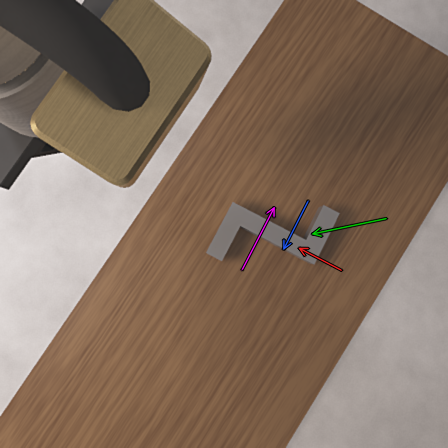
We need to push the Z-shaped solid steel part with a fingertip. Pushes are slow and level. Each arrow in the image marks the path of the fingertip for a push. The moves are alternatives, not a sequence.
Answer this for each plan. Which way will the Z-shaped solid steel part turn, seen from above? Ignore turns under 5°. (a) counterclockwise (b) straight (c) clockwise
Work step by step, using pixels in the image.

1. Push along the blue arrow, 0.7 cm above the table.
Center of mass: (271, 233)
Path: (308, 200) to (283, 248)
Looking along the push, its line passes 1.5 cm left of the center of mass.
Pushing on the left turns it clockwise.
Answer: c

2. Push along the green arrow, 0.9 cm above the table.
Center of mass: (271, 233)
Path: (386, 218) to (312, 233)
Looking along the push, its line passes 0.8 cm left of the center of mass.
The fingertip meets that side 39° from head-on, so it slides along it, and the force ends up near the center of mass.
Answer: b
